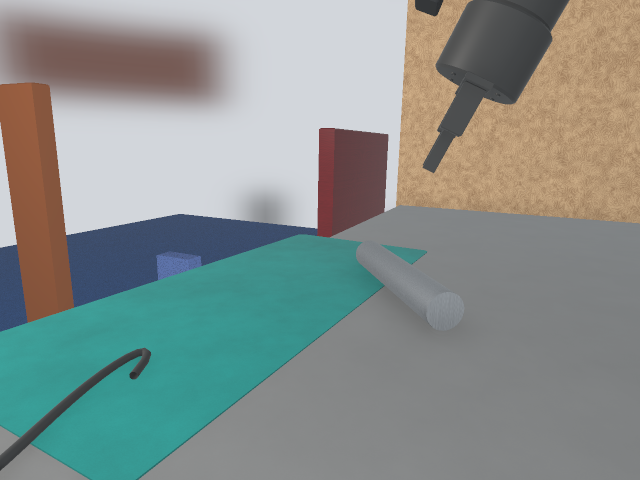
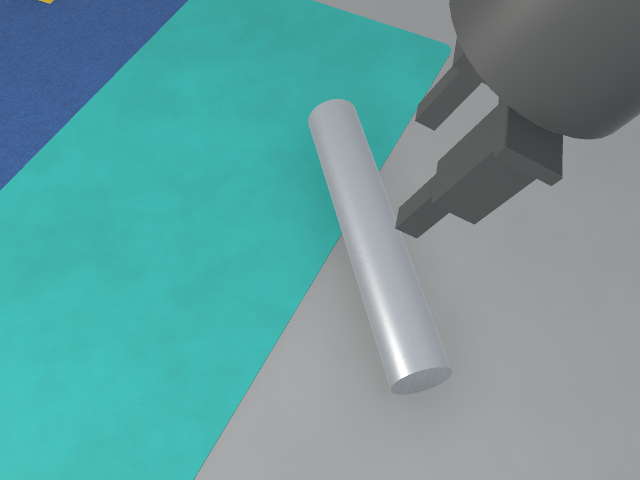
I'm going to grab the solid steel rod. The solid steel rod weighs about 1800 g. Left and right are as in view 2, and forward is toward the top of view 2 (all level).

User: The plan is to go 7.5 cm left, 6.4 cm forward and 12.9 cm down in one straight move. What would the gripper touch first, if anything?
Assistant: Nothing
